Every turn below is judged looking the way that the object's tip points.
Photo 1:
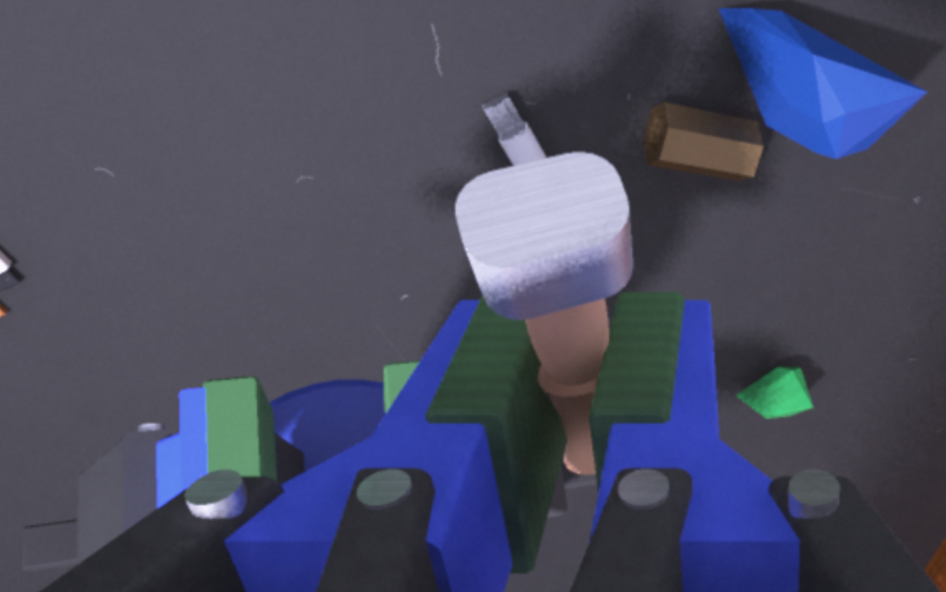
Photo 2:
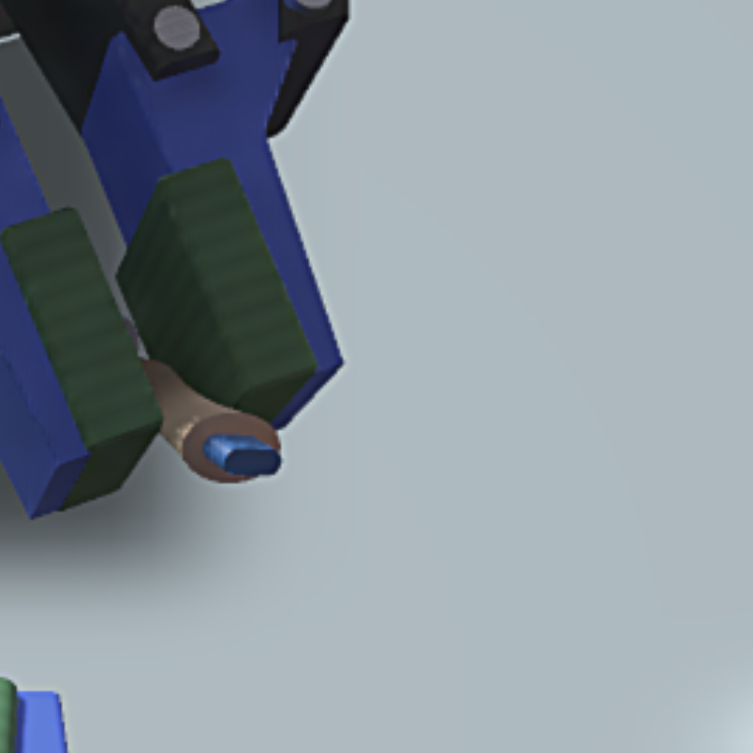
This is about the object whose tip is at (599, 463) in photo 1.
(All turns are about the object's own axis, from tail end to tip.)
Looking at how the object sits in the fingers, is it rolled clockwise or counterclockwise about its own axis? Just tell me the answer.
counterclockwise
